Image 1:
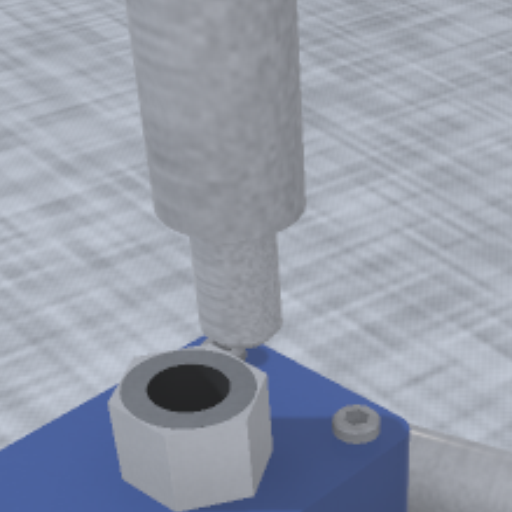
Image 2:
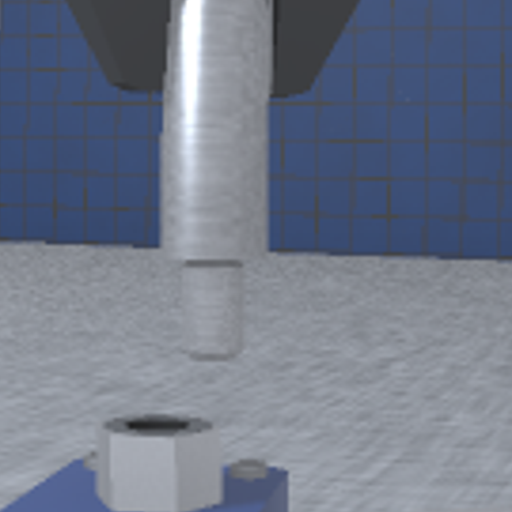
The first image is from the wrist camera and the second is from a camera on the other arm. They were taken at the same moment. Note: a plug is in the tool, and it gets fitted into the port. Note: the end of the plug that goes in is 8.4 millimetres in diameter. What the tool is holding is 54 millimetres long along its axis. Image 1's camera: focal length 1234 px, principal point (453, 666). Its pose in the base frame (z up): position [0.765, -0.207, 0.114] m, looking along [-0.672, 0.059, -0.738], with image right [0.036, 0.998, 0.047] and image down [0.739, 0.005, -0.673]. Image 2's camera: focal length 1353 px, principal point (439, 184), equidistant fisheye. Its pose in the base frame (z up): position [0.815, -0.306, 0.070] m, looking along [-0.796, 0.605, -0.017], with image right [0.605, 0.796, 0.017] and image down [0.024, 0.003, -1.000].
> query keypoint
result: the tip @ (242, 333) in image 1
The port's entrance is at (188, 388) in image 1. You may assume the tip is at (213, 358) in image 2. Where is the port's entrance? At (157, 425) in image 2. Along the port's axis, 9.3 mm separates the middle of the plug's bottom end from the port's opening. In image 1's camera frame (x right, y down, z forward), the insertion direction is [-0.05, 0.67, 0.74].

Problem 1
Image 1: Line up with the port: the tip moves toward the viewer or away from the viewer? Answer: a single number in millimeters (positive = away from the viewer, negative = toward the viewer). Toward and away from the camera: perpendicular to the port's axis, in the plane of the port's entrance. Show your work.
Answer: Image 1: tip at (242, 333), port at (188, 388)
Image 2: tip at (213, 358), port at (157, 425)
Let g be the gap along the axis, d the offset away from image 1's camera, and s the offset to the right in image 1
s ≈ 6.2 mm
In image 1 it looks 5.0 mm out along the axis: 0.82 g + 0.57 d - 0.02 s = 5.0
In image 2 it looks 7.7 mm across the axis (right is positive): -0.56 d + 0.83 s = 7.7
Solving: g = 9.4 mm, d = -4.6 mm
Answer: 4.6
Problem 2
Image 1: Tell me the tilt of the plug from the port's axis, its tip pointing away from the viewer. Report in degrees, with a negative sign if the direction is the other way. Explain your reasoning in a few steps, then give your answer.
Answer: If it were straight, the plug would be seen about 58° from end-on
It's seen about 58° from end-on
Its rear end leans 58 - 58 = 0°
Answer: 0
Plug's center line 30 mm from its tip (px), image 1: (213, 24)
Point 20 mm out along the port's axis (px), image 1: (166, 216)
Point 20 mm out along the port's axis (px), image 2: (156, 280)
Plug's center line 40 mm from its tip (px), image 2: (216, 63)
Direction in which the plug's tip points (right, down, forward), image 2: [-0.01, 1.00, 0.01]
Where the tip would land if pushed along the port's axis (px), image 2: (213, 425)
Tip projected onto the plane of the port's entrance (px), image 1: (248, 408)
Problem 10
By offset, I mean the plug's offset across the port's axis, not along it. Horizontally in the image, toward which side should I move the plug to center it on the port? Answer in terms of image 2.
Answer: The left.
